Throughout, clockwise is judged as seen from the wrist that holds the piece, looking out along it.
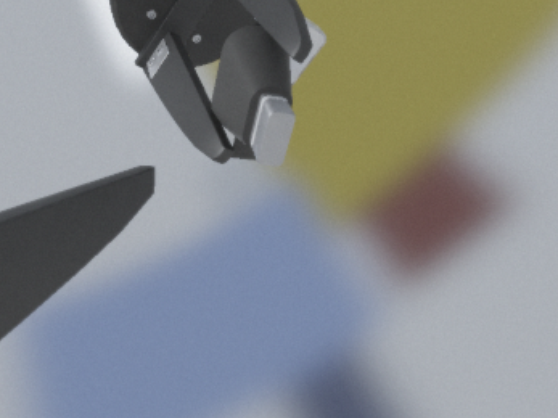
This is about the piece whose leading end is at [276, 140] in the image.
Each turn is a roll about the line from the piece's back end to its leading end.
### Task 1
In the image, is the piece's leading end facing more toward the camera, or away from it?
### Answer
Toward

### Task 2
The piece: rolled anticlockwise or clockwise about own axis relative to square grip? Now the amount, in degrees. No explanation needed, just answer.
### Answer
Clockwise, 23°

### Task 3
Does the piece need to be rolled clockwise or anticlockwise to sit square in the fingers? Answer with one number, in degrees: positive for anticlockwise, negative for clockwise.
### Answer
23
